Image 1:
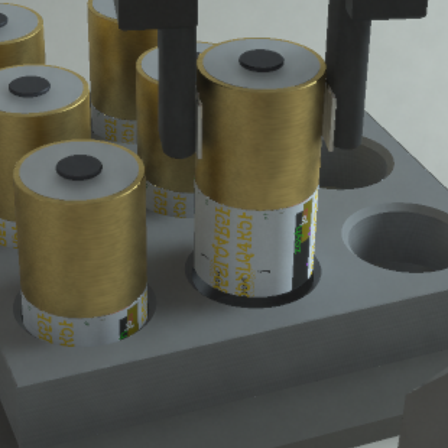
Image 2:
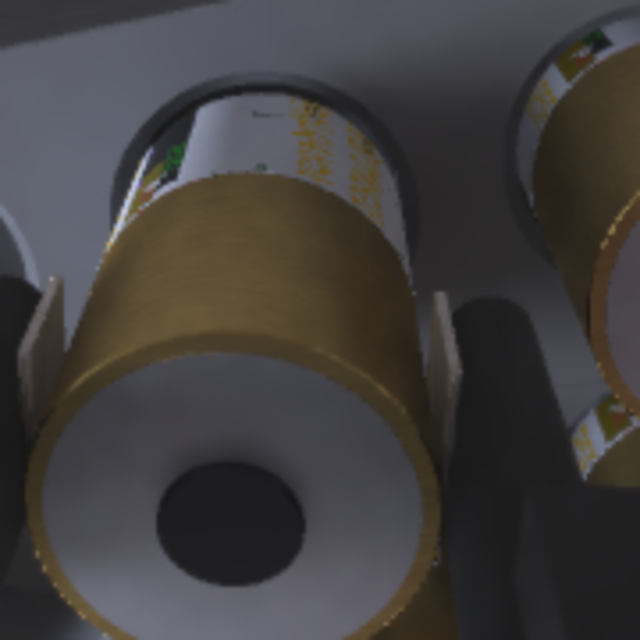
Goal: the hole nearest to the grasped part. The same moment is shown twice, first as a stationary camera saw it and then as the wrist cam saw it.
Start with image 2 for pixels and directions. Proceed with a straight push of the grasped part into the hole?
Yes. It's lined up and straight, so push it straight in.
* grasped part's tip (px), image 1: (253, 263)
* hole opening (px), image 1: (253, 268)
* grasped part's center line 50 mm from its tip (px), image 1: (259, 101)
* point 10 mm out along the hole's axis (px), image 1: (254, 238)
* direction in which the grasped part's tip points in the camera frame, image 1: [-0.03, 0.86, 0.51]
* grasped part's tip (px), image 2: (263, 224)
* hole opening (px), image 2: (264, 222)
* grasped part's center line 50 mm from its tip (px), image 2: (239, 446)
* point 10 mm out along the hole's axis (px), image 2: (260, 254)
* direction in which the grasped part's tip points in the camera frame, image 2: [0.00, -0.42, 0.91]
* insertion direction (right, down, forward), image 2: [0.00, -0.42, 0.91]
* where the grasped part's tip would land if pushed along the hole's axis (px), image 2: (264, 219)
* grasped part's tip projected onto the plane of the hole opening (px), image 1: (253, 269)
